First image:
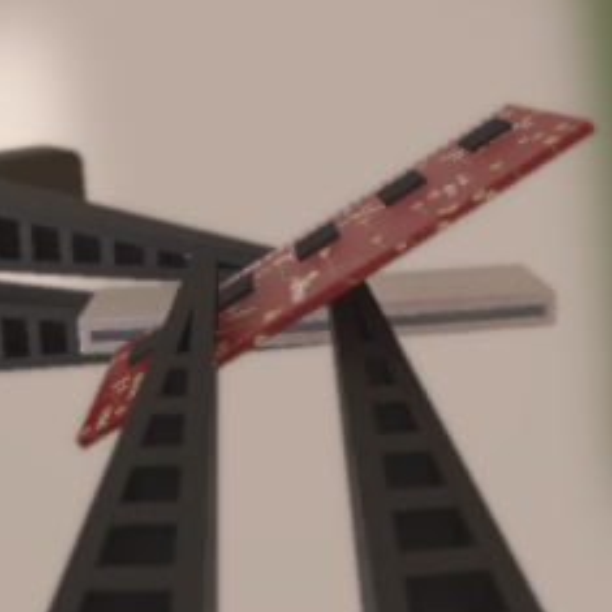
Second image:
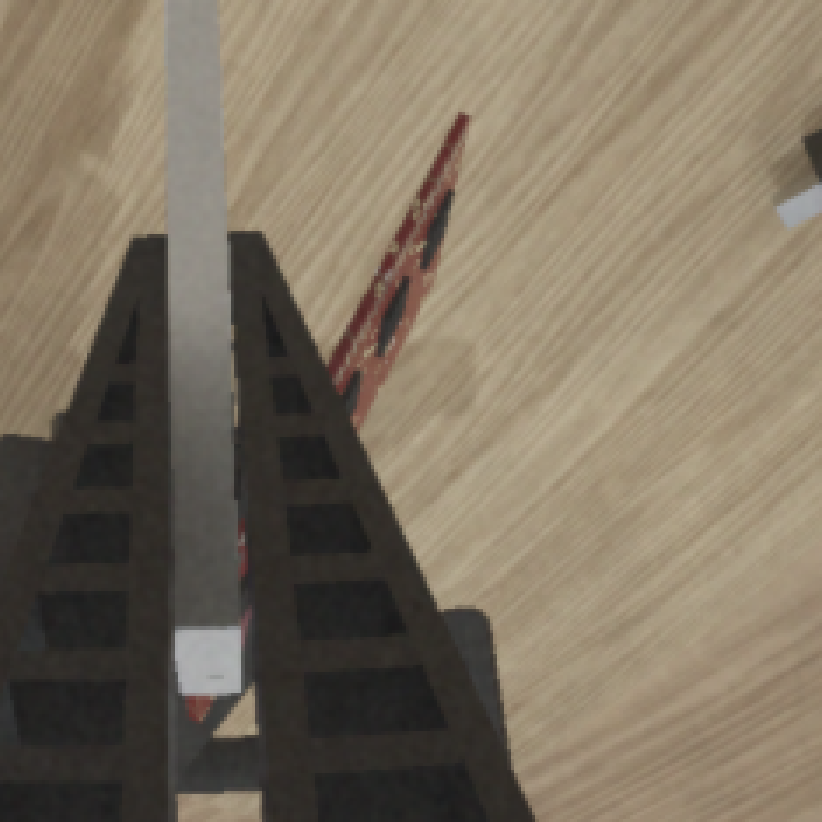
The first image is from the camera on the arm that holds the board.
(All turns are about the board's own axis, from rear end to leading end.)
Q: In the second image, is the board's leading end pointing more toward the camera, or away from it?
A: toward
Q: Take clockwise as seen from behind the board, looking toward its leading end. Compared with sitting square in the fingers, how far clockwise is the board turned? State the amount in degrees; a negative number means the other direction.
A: -29
